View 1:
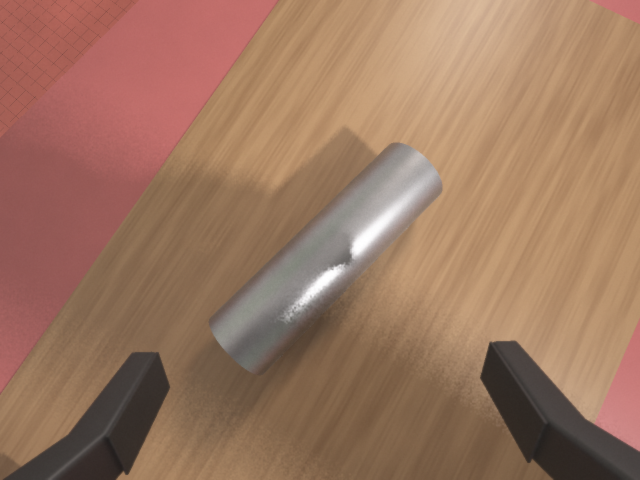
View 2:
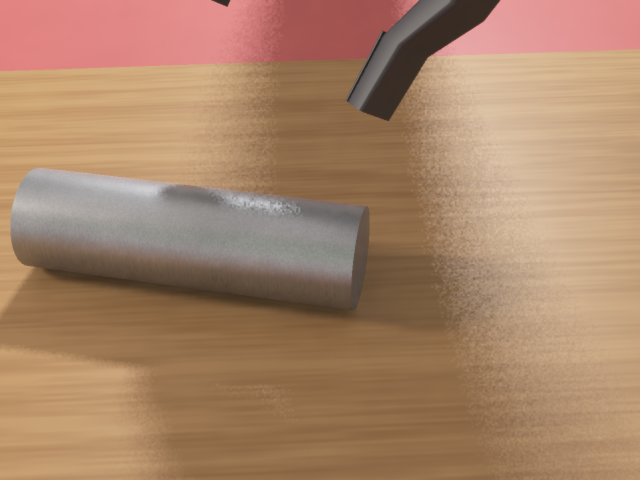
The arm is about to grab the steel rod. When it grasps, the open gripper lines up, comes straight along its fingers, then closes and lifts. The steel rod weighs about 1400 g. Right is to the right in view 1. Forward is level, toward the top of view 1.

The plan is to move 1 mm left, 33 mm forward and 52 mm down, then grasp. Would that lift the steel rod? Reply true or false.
false

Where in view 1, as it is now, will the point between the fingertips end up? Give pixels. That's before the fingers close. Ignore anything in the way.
(320, 270)
